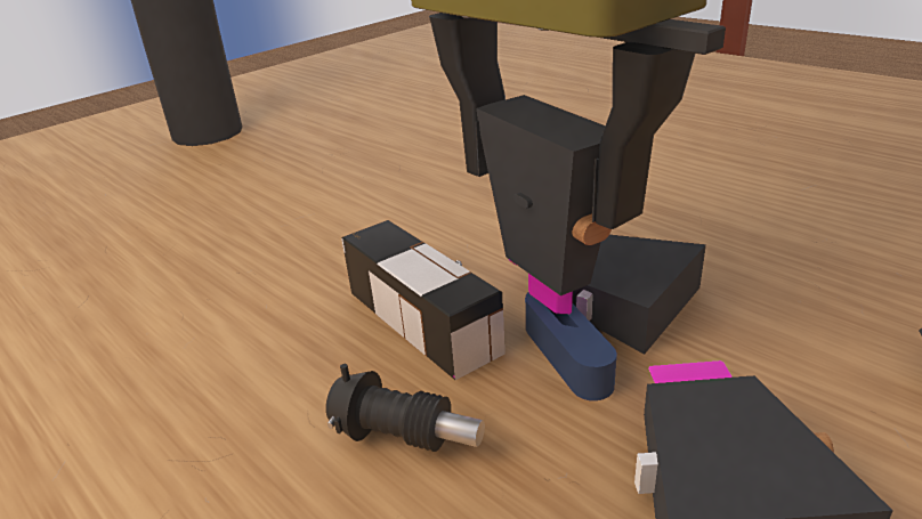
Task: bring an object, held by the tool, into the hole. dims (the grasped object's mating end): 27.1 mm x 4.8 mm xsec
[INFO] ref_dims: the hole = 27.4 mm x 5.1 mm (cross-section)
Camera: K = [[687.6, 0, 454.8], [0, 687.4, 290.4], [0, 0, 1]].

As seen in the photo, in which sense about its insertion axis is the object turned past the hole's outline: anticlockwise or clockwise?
anticlockwise
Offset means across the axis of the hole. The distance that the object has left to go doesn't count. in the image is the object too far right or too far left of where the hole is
too far left
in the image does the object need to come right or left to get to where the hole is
right
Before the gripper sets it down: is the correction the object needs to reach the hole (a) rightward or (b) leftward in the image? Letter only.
a
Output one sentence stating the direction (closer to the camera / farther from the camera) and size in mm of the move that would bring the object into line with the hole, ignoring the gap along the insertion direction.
Move it 4.3 mm closer to the camera.
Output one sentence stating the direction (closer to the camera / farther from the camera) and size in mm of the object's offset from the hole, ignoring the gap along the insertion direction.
The object is 4.3 mm farther from the camera.
